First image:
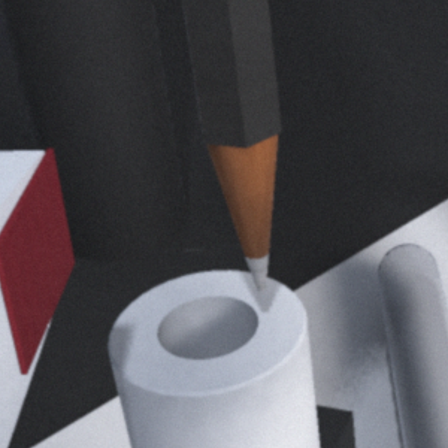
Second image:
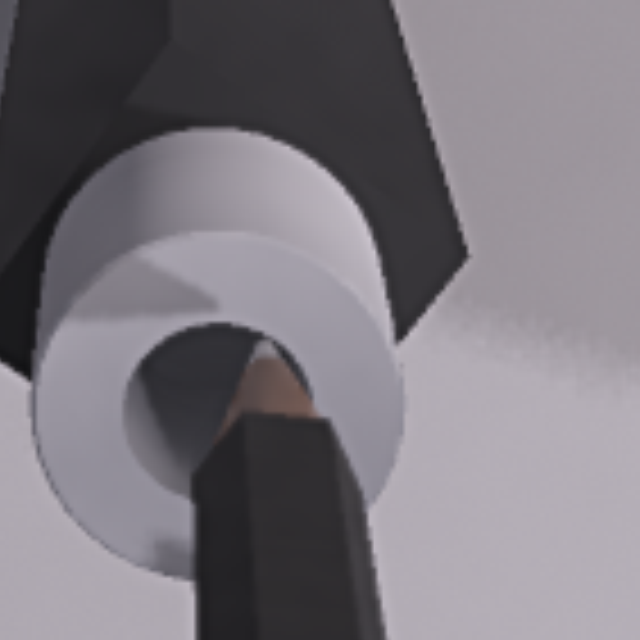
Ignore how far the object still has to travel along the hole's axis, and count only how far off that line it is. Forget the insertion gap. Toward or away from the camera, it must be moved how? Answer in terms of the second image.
Away from the camera

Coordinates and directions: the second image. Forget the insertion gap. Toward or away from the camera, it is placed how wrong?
Too much toward the camera

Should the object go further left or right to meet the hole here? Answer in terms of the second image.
left

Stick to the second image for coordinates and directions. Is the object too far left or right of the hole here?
right
